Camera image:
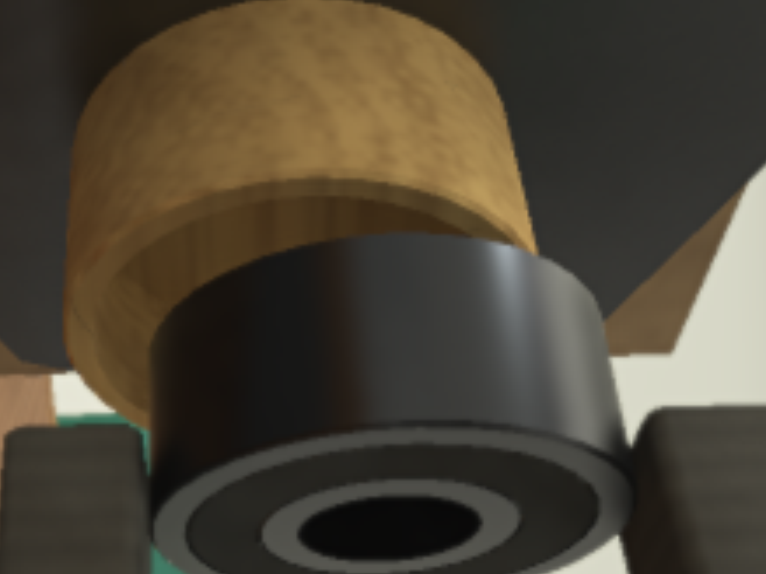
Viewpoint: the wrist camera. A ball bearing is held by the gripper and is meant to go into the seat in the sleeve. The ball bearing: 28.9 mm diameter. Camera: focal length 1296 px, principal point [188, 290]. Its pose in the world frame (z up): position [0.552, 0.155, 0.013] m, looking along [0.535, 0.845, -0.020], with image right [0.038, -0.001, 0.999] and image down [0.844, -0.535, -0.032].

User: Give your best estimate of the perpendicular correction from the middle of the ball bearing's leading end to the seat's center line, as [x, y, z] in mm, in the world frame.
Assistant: [4.1, 1.5, -4.0]

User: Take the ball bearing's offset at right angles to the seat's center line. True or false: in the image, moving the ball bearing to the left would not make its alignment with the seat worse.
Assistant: True

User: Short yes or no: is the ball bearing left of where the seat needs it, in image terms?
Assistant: No

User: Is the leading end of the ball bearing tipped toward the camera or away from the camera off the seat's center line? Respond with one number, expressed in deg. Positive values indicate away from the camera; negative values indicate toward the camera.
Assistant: -6

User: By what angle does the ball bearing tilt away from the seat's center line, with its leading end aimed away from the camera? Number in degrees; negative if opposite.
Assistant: -6

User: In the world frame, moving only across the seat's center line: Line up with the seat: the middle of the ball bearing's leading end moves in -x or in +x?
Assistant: +x

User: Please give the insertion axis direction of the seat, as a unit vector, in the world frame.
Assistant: [-0.33, 0.94, 0.00]

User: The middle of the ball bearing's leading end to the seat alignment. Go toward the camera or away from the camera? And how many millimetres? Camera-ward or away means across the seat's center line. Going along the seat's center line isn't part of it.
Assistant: away, 4 mm

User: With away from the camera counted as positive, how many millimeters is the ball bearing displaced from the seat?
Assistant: -4 mm
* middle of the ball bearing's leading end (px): [371, 358]
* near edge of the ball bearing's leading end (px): [364, 235]
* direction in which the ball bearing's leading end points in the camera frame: [-0.02, -0.85, 0.53]

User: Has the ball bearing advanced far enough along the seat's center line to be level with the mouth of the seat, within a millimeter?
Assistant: no
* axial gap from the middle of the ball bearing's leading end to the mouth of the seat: 5 mm
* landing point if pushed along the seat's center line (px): [363, 297]
